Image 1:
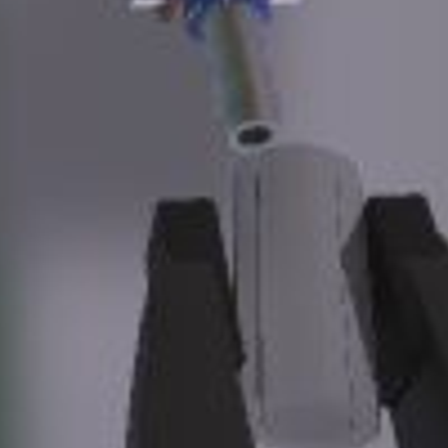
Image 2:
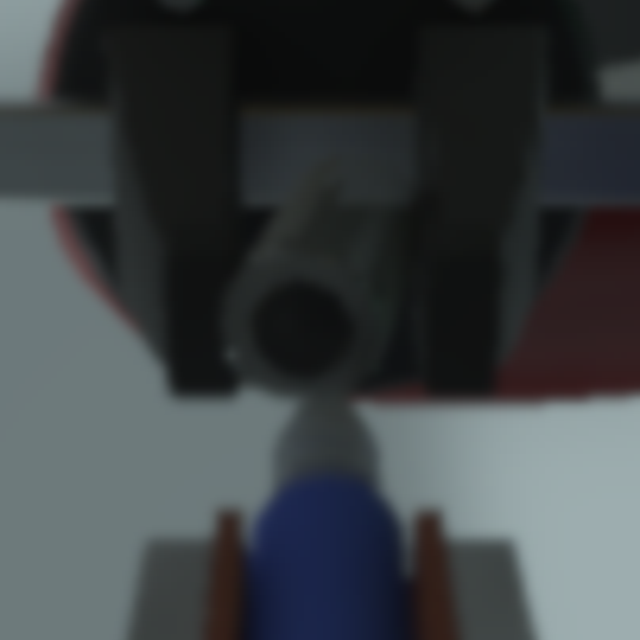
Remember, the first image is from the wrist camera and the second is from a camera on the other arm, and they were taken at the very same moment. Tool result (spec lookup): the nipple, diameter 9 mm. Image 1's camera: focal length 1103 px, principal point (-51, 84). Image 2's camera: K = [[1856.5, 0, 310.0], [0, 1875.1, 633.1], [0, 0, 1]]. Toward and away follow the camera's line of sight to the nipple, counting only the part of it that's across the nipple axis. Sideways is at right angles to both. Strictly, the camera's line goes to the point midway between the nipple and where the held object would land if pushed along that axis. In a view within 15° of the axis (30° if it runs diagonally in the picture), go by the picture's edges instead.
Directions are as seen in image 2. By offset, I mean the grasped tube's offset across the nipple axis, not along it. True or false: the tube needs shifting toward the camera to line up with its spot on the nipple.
False

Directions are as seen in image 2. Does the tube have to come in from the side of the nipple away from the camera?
No

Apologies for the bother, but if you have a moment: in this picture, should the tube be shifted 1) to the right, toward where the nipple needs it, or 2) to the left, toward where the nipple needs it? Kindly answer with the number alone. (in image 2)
1

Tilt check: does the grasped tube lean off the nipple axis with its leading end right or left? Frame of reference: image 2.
Left

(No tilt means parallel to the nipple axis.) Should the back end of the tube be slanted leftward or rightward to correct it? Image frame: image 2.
It should be slanted leftward.
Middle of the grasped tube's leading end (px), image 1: (296, 178)
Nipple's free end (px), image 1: (254, 136)
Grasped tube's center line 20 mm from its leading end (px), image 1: (301, 325)
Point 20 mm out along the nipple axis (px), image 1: (285, 269)
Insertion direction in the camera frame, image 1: [-0.01, -0.77, 0.63]
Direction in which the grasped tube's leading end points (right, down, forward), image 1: [0.16, -0.76, 0.62]
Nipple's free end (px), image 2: (326, 435)
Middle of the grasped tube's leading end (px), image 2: (302, 330)
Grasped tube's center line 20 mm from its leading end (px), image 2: (337, 259)
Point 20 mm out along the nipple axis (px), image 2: (324, 350)
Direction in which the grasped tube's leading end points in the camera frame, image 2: [-0.17, 0.49, -0.86]
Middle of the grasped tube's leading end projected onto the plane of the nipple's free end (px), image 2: (301, 375)
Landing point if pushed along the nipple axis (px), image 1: (279, 110)

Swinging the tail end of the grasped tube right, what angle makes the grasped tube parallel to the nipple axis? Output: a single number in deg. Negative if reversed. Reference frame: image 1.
9

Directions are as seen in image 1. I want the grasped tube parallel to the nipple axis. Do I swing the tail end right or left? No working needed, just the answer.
Right

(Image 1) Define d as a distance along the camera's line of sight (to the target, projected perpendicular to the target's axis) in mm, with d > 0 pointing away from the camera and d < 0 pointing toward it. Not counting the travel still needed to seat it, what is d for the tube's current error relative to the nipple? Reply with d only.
-4.5

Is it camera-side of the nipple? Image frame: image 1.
Yes.

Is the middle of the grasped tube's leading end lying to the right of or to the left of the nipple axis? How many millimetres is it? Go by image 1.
3.7 mm right
